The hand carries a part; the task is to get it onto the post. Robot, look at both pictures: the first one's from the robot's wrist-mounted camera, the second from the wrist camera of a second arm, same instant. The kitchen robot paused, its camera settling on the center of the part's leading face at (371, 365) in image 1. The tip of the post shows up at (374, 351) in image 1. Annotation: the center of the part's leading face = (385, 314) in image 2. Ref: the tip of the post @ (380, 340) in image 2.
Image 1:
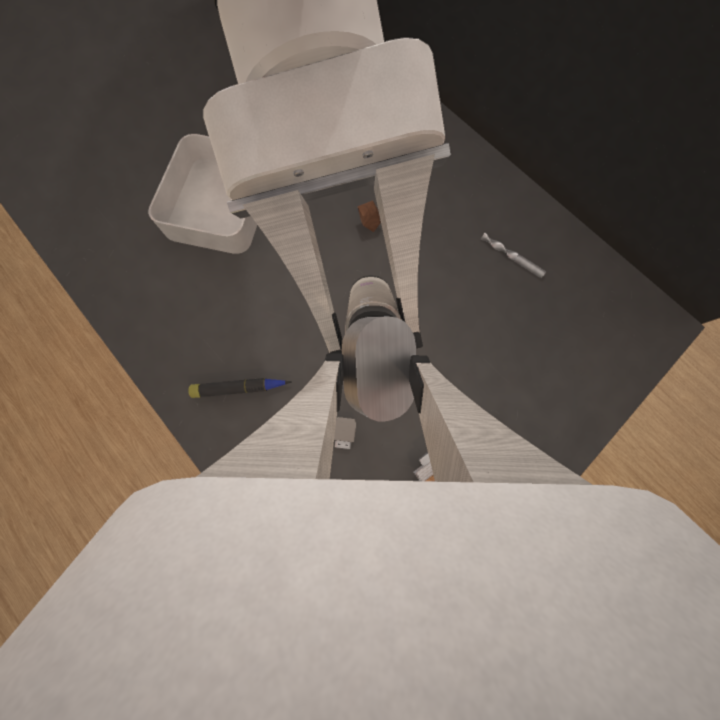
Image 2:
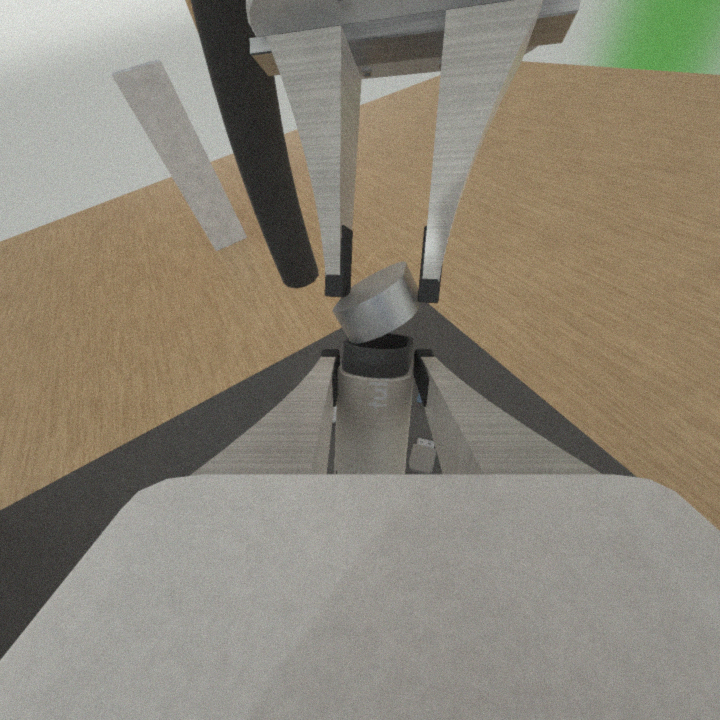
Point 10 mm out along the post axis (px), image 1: (374, 359)
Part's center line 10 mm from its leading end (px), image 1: (381, 368)
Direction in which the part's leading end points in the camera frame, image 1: [-0.46, -0.12, 0.88]
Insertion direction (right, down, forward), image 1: [0.01, -0.42, 0.91]
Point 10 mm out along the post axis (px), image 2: (381, 318)
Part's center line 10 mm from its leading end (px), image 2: (376, 296)
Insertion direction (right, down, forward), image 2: [-0.05, 0.97, 0.24]
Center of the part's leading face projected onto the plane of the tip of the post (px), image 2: (384, 339)
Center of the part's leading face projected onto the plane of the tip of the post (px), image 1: (371, 356)

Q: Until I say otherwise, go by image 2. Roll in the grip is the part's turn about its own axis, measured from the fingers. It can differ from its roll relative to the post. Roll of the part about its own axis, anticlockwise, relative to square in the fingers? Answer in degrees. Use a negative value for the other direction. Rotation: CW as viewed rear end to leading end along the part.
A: 4.4

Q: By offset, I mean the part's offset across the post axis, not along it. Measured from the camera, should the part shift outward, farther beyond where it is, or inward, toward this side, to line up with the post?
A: Inward

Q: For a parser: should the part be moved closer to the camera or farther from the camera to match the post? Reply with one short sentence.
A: It should be moved closer to the camera.

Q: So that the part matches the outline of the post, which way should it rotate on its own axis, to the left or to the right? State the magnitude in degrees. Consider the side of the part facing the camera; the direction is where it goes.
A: 1.0° right

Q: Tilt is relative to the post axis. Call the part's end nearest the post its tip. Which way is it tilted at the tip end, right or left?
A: right

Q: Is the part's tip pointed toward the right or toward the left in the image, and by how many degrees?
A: Toward the right, 30.0°

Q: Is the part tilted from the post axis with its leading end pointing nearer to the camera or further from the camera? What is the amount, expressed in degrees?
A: 12.7° further

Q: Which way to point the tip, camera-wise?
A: Toward the camera.

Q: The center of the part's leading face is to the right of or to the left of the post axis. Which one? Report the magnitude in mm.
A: 1.9 mm right

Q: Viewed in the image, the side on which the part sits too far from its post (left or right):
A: Right

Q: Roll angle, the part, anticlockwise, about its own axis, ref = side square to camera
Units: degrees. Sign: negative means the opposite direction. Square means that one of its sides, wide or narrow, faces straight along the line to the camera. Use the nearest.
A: -15.2
